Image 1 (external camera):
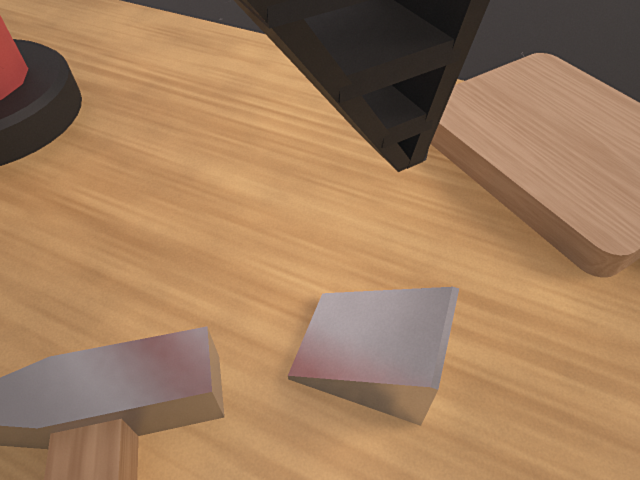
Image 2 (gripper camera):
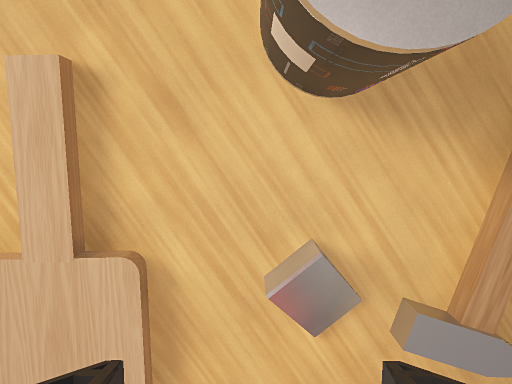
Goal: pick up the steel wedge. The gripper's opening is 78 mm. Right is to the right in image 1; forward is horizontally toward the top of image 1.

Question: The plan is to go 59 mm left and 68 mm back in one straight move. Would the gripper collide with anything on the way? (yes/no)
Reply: no
